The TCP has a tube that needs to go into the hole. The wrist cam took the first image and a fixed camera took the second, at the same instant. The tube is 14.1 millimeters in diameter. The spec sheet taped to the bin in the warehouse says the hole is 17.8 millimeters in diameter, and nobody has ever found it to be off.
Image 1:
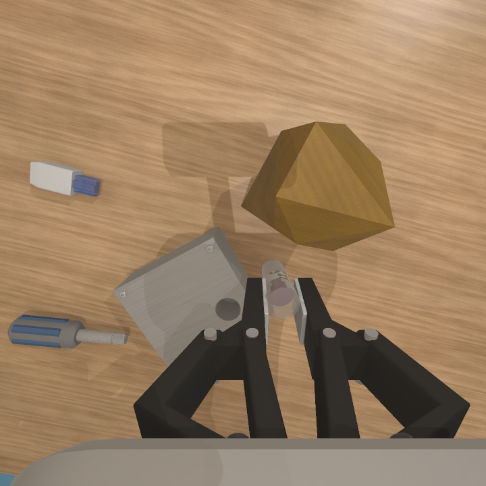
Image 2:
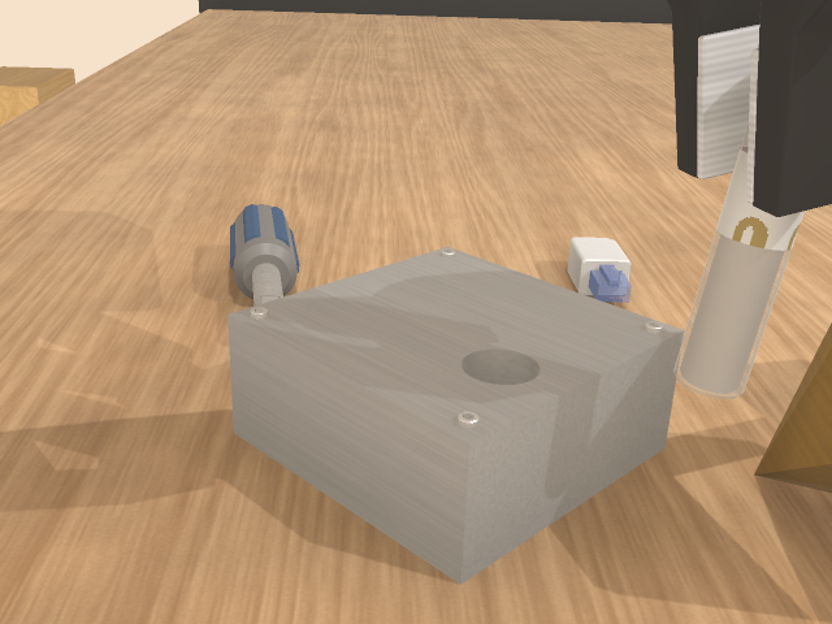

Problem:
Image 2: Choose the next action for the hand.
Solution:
Tilt the tube's tail end 7° left and 4° towards the camera, pivoting on its tip. Shift the tube 43.3 mm left and 9.9 mm away from the camera. Then push it straight in.
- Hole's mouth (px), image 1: (228, 309)
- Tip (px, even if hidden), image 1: (272, 269)
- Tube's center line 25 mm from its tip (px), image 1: (276, 280)
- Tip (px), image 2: (707, 384)
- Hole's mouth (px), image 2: (500, 366)
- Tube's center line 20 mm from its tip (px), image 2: (736, 293)
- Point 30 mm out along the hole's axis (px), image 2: (510, 239)
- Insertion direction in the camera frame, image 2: [-0.03, 0.92, 0.40]
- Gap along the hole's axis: 7.1 mm
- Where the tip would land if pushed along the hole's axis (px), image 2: (701, 415)
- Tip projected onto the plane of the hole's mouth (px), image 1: (271, 266)

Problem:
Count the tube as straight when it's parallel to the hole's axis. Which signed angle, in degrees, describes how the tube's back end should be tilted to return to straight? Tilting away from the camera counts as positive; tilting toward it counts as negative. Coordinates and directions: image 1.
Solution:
+8°

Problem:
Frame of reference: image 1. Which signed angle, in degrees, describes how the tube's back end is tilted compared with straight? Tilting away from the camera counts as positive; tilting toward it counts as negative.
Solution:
-8°
